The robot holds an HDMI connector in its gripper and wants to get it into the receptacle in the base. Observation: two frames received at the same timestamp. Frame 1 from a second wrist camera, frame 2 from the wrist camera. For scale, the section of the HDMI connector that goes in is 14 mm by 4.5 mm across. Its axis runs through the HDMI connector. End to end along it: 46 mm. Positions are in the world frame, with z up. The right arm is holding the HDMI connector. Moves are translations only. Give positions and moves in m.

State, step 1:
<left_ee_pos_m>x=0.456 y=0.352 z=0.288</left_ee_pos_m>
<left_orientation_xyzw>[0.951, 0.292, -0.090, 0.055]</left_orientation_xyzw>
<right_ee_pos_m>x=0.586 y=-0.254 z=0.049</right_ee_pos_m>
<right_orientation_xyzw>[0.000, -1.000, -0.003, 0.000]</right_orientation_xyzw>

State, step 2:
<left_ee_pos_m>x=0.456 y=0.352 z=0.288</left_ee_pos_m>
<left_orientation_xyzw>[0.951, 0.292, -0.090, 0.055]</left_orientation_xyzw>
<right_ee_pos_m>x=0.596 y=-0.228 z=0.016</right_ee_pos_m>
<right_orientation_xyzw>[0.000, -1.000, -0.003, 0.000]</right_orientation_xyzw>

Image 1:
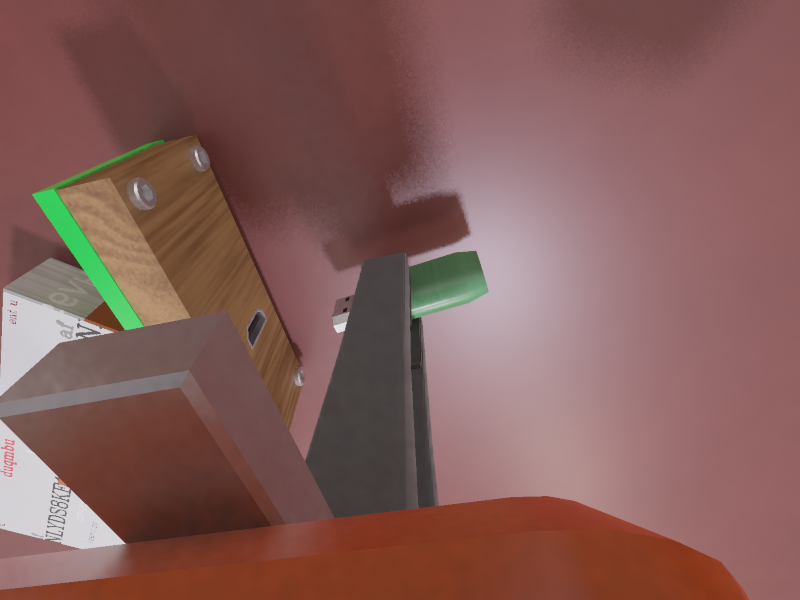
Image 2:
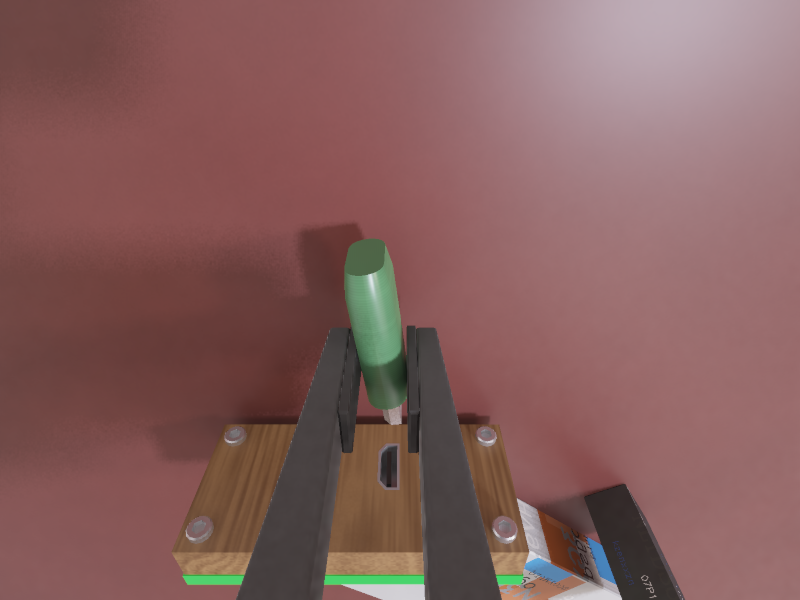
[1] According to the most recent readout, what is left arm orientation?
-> [0.951, 0.292, -0.090, 0.055]

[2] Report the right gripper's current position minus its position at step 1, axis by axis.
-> x=0.010 y=0.026 z=-0.033

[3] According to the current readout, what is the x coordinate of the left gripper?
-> 0.456 m

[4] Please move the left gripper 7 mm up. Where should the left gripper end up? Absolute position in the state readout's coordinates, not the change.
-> x=0.456 y=0.352 z=0.295
